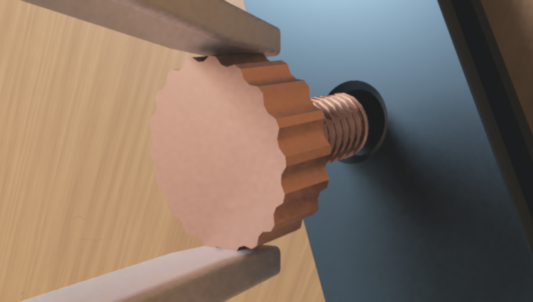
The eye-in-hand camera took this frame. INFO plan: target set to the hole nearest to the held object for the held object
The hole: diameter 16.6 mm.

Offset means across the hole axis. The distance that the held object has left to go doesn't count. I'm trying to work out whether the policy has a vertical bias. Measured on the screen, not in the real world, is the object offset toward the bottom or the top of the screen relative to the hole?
Bottom
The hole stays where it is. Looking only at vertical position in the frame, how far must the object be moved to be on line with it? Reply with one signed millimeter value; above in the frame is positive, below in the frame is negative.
+1 mm
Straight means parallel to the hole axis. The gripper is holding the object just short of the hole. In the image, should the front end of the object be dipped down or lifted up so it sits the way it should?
down
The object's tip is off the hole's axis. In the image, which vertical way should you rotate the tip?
Down
